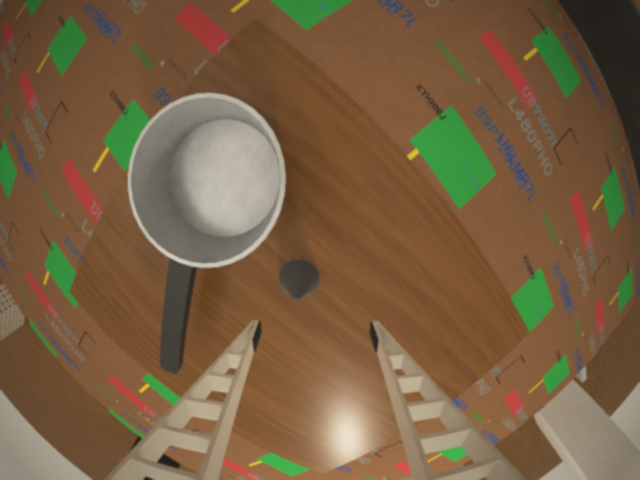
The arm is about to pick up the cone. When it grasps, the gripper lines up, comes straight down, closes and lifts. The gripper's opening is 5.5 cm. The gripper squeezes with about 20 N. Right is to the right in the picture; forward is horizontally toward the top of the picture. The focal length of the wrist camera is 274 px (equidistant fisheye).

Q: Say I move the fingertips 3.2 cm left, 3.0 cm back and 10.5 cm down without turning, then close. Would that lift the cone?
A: Yes.

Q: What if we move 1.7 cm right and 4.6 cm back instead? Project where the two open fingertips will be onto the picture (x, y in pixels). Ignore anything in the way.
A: (297, 390) and (389, 388)

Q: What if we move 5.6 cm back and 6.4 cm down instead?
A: (281, 341) and (350, 342)

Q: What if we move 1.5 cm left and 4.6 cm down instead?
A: (251, 288) and (334, 289)

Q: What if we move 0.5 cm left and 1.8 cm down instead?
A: (258, 309) and (355, 310)
